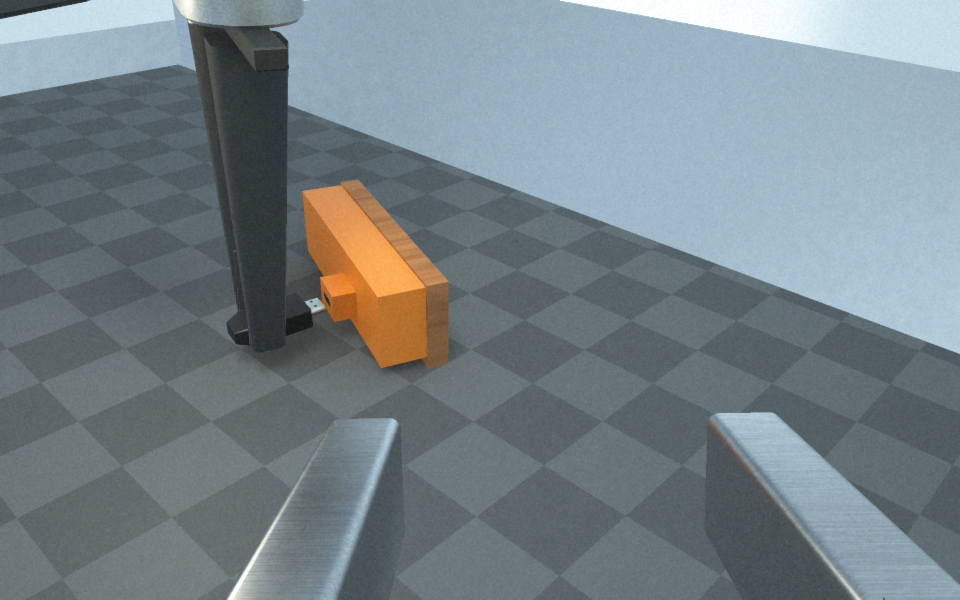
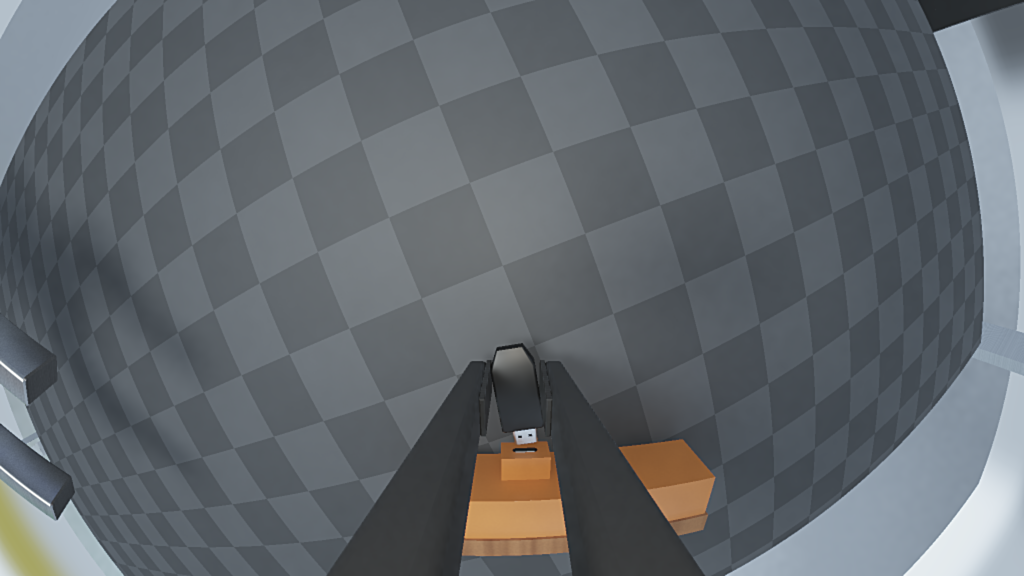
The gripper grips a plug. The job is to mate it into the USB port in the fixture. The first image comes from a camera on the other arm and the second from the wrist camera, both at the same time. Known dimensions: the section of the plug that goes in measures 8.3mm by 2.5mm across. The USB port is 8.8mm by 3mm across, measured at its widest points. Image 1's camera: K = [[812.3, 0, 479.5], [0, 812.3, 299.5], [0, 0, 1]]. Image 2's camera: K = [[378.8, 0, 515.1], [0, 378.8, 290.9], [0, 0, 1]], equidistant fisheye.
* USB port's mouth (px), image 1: [327, 299]
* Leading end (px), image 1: [321, 303]
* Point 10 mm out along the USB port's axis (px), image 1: [301, 304]
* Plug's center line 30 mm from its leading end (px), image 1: [246, 328]
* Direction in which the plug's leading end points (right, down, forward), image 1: [0.83, -0.30, 0.48]
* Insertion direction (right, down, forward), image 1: [0.91, -0.20, 0.38]
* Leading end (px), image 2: [526, 442]
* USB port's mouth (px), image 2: [525, 450]
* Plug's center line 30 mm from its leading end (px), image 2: [512, 363]
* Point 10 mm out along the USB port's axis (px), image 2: [525, 425]
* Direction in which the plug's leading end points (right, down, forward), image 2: [0.16, 0.98, 0.12]
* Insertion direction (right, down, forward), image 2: [0.00, 0.99, 0.15]
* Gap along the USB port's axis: 2.1 mm
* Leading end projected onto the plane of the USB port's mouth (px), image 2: [526, 447]
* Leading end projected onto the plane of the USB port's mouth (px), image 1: [326, 302]
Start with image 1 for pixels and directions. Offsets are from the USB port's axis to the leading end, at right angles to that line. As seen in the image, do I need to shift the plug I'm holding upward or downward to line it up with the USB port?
upward
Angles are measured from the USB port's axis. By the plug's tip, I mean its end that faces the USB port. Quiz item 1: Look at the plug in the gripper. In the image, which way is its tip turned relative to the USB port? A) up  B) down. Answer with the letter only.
A
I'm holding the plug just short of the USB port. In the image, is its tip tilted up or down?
Up
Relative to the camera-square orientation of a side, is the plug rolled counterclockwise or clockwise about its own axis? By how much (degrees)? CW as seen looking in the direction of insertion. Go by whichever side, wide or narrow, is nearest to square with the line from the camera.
Clockwise, 35°
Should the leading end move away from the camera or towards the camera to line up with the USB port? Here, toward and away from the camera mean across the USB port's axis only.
Towards
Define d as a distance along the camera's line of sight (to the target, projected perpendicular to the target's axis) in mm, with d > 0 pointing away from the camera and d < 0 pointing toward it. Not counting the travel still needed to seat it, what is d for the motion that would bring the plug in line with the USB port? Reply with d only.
-1.5
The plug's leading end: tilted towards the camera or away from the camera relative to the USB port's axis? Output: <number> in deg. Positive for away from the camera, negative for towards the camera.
7
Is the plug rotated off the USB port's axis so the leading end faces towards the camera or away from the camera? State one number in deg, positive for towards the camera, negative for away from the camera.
-7
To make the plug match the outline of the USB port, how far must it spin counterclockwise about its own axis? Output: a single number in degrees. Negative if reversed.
2
